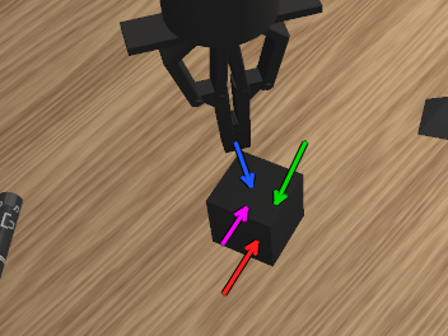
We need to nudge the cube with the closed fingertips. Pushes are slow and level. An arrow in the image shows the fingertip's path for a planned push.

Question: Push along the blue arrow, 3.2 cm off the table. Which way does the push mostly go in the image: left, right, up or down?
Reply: down

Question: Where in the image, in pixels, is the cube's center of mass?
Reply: [256, 208]

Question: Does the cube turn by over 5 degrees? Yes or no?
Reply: No
